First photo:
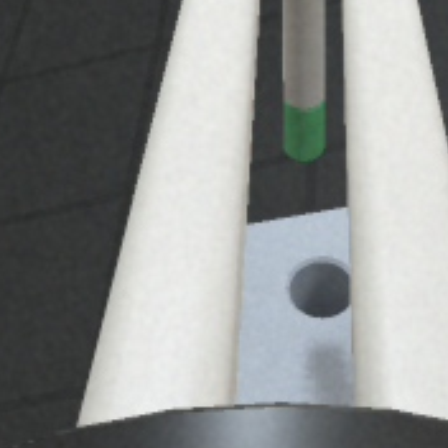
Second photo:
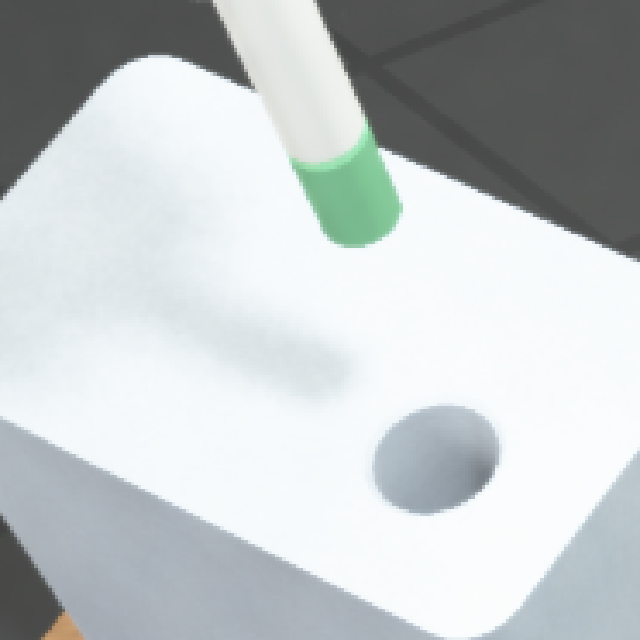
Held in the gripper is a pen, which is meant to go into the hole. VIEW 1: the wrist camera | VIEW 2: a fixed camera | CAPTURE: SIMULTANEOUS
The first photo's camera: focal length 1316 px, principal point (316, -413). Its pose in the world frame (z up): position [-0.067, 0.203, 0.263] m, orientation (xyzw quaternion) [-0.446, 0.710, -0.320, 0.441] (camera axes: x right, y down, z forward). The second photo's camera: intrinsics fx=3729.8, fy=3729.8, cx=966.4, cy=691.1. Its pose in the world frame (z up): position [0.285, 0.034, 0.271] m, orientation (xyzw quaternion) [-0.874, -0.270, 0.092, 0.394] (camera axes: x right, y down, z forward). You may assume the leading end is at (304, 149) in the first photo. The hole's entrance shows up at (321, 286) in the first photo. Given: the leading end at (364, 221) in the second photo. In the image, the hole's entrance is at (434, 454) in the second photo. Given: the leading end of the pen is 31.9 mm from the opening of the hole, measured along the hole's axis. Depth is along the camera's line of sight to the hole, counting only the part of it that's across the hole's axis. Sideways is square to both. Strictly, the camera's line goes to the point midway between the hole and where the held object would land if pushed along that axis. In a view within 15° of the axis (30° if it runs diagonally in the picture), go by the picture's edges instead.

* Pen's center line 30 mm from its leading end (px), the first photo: (303, 9)
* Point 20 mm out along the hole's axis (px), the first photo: (321, 203)
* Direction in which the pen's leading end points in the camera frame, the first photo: [0.00, 0.93, 0.36]
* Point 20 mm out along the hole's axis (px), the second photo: (373, 326)
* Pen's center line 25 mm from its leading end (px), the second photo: (276, 27)
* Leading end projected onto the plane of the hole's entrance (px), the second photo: (461, 433)
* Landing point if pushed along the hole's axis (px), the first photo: (304, 285)
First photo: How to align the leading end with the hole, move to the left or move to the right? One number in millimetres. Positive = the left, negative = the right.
-3.2
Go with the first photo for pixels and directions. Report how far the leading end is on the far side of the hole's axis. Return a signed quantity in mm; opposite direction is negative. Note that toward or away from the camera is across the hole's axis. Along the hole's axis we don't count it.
0.3
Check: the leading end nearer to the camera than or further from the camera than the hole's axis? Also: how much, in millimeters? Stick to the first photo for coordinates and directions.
Further, 0.3 mm
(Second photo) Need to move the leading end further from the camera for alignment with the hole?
No
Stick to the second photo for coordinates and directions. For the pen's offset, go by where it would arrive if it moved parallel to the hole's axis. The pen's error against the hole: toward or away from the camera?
Away
